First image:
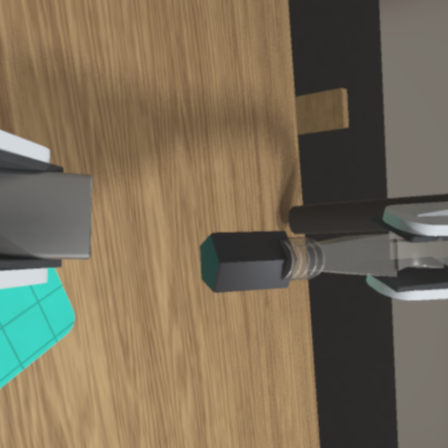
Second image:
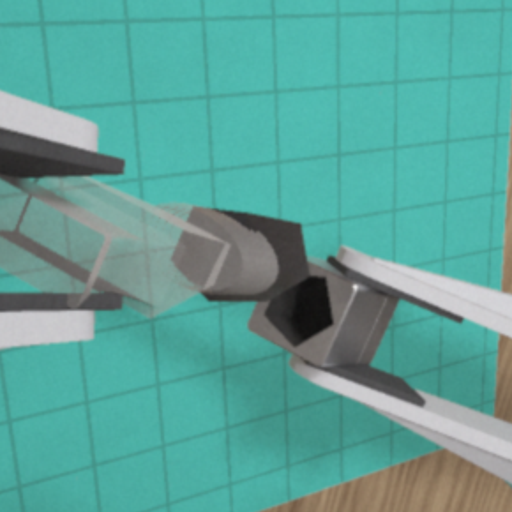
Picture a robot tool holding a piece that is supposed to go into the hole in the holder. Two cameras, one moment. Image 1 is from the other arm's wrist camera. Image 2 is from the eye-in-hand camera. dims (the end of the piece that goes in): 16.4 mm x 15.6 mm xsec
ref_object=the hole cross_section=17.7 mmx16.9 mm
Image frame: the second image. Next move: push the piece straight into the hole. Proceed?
Not yet. Swing the piece's tail end 3 degrees toward the top of the picture, pivoting on its tip. Shift the piece 9.3 mm toward the bottom of the picture and 7.8 mm to the far side. Then slide it straight in.
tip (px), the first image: [208, 262]
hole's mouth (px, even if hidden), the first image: [85, 219]
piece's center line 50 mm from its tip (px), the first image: [359, 255]
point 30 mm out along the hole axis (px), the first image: [194, 223]
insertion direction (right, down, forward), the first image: [-0.93, -0.02, -0.37]
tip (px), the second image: [274, 256]
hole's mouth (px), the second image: [300, 307]
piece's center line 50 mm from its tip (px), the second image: [116, 239]
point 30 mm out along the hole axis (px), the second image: [235, 298]
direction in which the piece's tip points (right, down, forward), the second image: [0.30, 0.02, 0.95]
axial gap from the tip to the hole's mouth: 32.3 mm
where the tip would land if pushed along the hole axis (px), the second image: [338, 272]
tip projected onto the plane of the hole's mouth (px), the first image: [87, 262]
